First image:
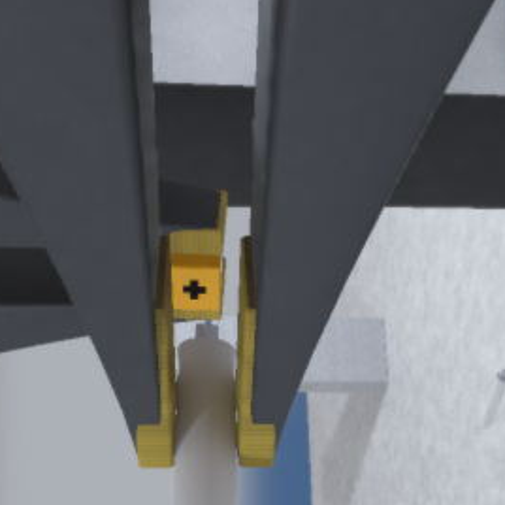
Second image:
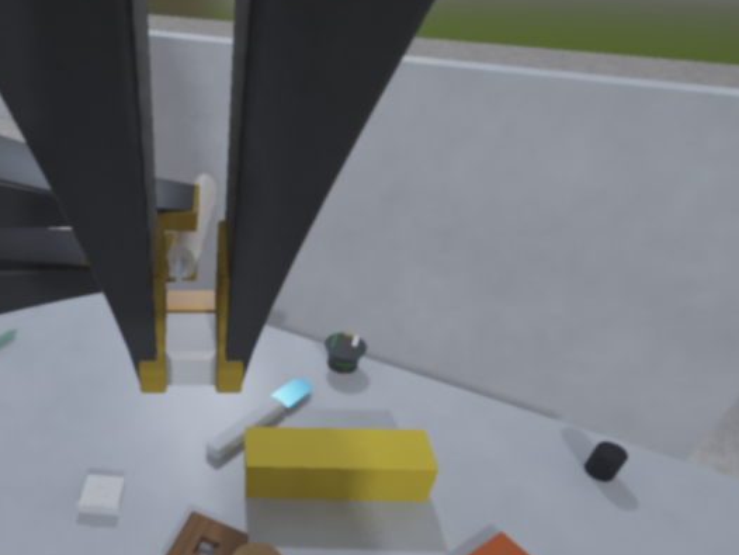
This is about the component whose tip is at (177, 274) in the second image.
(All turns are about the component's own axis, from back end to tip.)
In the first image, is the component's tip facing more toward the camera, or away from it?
away
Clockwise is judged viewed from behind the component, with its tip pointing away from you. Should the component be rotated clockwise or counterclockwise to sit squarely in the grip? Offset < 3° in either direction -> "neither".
counterclockwise
